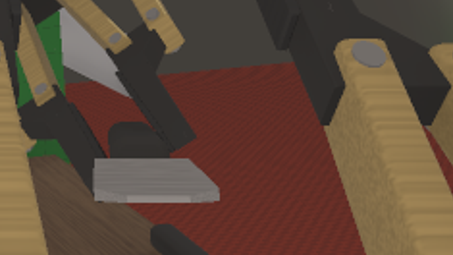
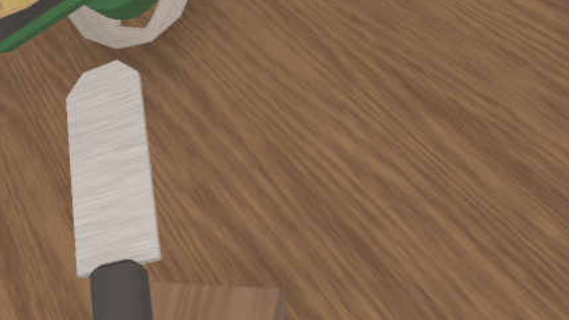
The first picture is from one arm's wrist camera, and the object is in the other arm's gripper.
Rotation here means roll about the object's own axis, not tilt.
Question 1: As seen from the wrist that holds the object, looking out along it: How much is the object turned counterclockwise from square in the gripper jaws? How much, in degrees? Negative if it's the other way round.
31.5

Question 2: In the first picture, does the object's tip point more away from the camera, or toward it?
toward

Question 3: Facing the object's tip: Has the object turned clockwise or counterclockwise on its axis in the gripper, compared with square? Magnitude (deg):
clockwise, 31.5°
